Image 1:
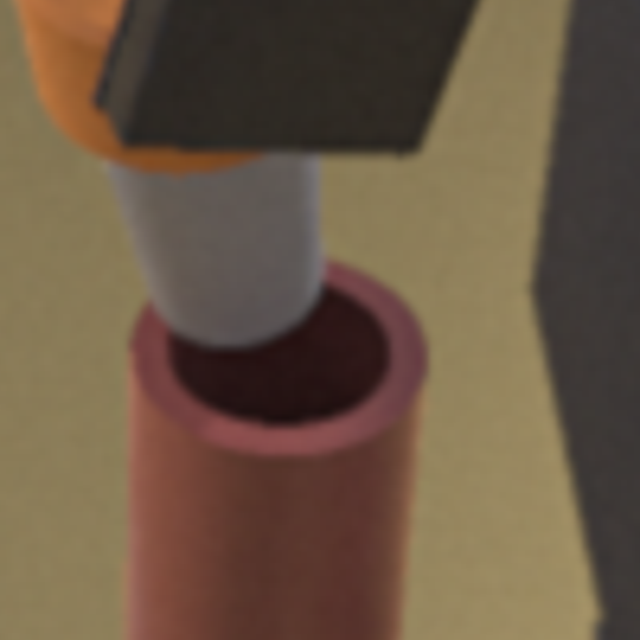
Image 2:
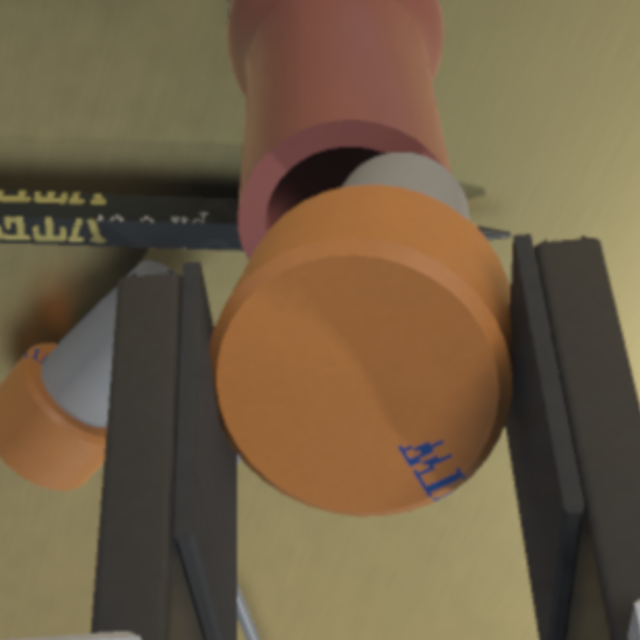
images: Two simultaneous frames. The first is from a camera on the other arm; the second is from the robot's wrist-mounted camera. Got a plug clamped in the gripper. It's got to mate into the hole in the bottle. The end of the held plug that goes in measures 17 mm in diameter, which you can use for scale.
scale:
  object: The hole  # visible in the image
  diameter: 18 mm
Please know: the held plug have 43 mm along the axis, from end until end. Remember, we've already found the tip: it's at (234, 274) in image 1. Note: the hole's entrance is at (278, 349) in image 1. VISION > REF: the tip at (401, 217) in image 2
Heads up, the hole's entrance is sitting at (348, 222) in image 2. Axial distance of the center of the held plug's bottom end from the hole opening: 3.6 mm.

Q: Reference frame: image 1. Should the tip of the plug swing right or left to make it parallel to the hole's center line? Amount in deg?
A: Left, 7 deg
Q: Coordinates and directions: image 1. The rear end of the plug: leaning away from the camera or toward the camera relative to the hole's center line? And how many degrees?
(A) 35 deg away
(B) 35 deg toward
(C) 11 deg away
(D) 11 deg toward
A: D
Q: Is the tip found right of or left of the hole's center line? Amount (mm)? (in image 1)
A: Left, 3.7 mm
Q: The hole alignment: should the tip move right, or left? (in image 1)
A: Right
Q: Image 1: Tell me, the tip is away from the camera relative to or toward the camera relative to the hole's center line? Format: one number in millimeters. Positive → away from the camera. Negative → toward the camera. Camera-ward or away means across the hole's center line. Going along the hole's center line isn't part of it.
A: +4.7
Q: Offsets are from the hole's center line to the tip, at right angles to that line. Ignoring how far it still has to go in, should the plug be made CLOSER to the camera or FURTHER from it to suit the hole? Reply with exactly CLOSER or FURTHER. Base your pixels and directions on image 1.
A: CLOSER
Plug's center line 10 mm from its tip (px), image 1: (221, 198)
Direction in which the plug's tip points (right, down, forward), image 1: [0.22, 0.59, 0.78]
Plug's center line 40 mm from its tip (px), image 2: (359, 375)
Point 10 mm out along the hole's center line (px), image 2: (351, 269)
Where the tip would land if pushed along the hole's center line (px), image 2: (399, 201)
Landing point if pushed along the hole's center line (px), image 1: (233, 307)
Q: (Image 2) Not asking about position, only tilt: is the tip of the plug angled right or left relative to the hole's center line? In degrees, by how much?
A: Right, 8 deg
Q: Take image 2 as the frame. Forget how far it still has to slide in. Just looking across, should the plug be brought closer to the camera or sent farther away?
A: farther away
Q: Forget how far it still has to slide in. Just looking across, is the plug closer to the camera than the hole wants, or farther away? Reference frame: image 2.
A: closer
